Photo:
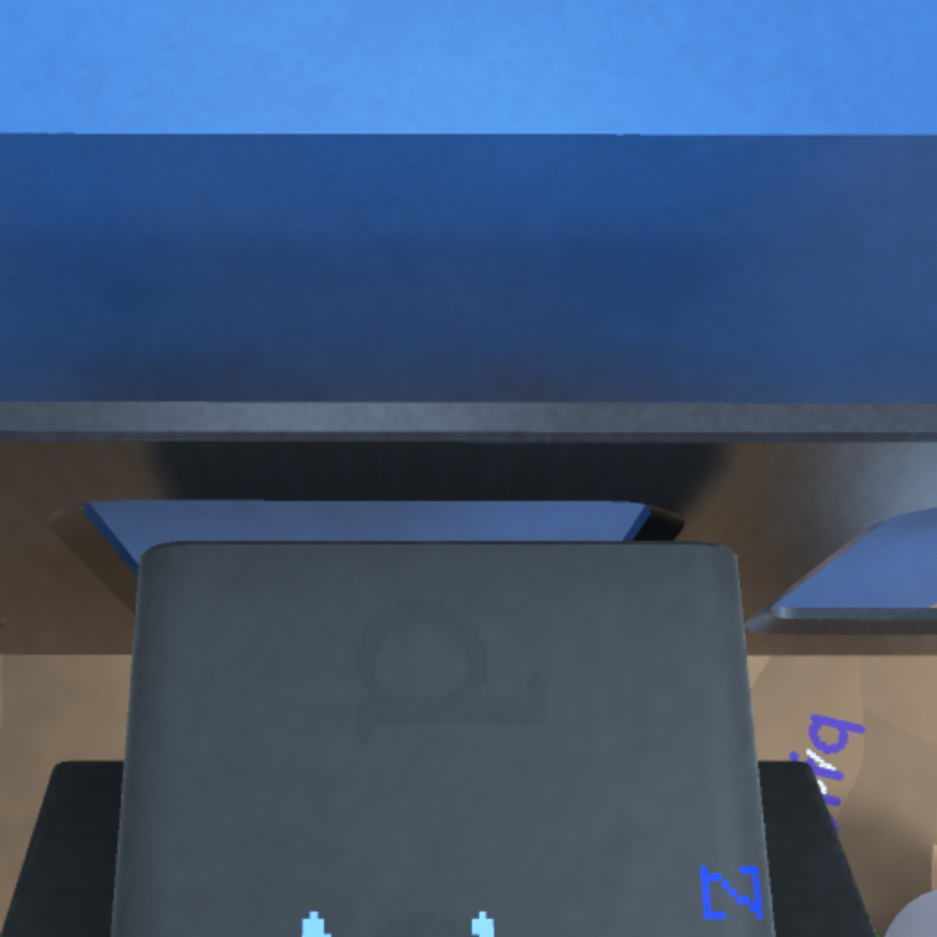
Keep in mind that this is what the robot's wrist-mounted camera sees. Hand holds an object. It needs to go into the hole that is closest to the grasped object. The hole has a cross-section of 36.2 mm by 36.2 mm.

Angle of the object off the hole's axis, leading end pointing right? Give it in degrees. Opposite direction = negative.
0
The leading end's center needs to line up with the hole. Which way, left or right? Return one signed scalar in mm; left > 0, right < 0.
4.4
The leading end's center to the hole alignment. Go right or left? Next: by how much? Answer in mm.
left, 4.4 mm
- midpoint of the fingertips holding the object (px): (431, 804)
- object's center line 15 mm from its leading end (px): (433, 830)
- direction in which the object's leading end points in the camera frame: [0.00, -0.94, 0.35]
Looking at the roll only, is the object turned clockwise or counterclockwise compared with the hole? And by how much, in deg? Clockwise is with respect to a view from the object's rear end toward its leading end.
0°
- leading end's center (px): (431, 606)
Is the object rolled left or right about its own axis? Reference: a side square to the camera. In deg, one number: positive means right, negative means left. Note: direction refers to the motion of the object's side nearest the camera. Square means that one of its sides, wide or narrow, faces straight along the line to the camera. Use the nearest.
2
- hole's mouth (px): (371, 581)
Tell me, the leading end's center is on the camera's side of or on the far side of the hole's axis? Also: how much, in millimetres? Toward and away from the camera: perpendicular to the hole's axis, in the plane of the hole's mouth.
camera's side, 4.2 mm
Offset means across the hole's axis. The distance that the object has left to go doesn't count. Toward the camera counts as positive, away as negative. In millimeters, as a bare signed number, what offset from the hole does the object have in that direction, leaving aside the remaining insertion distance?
4.2
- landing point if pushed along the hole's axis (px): (431, 567)
